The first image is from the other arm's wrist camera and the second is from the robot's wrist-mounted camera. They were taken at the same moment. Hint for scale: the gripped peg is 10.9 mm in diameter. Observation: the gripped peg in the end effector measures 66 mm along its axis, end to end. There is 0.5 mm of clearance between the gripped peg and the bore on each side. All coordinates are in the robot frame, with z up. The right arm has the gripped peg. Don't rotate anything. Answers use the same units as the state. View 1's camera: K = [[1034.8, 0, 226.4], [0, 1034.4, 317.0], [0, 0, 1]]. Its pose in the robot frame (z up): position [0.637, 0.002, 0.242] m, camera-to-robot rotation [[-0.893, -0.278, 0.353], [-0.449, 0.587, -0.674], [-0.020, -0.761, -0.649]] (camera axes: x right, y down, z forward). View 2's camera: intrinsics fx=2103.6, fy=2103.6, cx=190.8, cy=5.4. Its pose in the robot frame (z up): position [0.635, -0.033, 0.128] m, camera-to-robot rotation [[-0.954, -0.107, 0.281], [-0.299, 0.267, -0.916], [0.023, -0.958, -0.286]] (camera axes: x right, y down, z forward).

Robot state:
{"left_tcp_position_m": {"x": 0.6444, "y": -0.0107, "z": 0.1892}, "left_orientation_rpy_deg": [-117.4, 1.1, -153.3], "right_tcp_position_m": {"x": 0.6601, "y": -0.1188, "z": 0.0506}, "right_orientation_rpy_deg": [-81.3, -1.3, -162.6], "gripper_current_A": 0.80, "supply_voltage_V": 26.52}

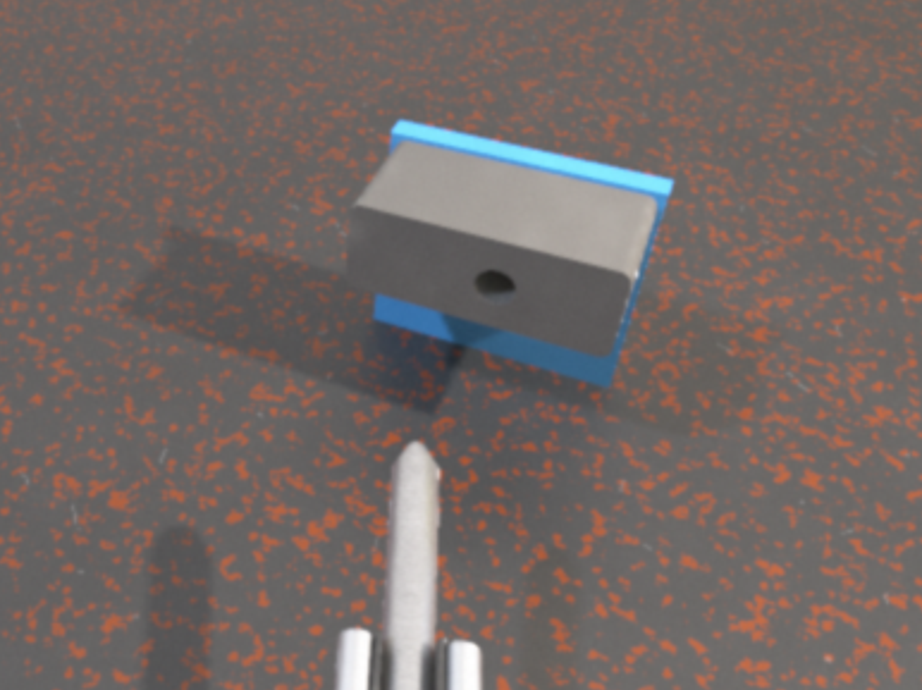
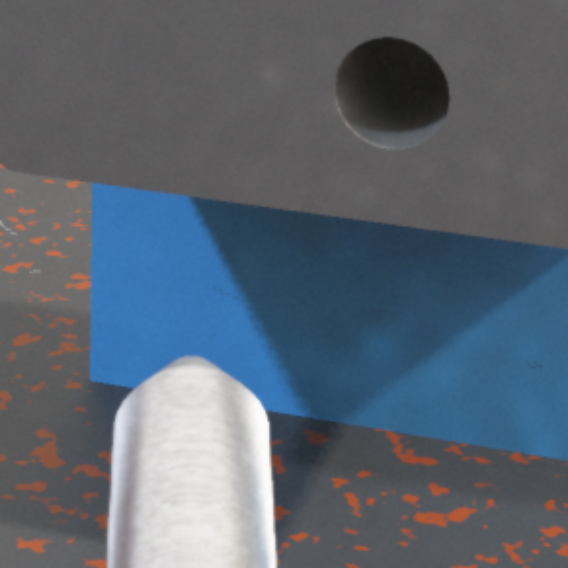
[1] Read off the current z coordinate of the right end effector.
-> 0.0506 m
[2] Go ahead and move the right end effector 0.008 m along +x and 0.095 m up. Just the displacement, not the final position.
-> {"x": 0.0080, "y": 0.0000, "z": 0.0950}
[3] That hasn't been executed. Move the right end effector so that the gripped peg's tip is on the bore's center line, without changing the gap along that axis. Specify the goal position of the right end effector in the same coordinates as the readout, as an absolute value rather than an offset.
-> {"x": 0.6596, "y": -0.1188, "z": 0.0512}
